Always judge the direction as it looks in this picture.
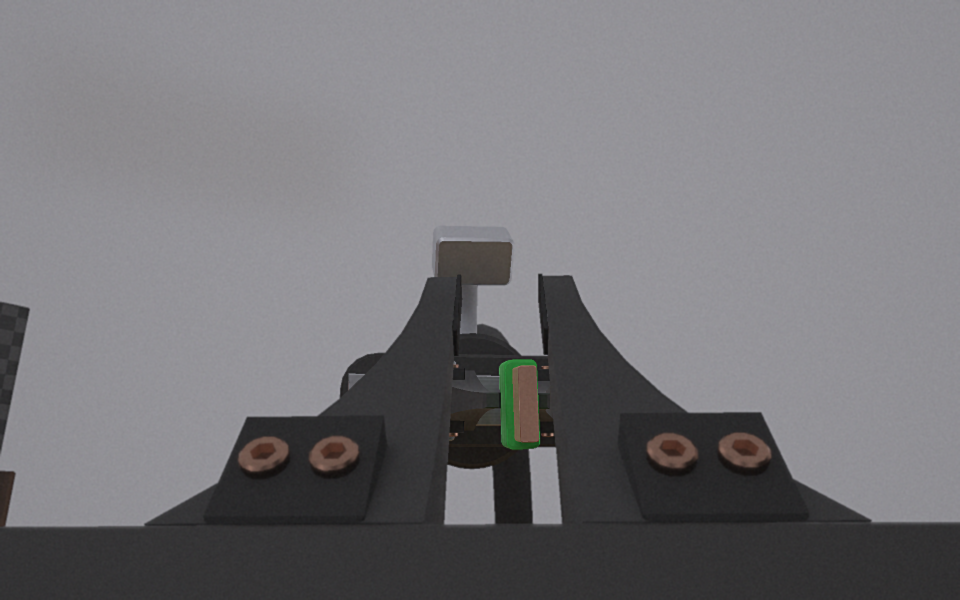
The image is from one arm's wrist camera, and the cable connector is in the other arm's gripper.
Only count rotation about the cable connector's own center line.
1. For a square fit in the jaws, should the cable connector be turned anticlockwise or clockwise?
Clockwise
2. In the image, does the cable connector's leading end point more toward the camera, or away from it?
Toward
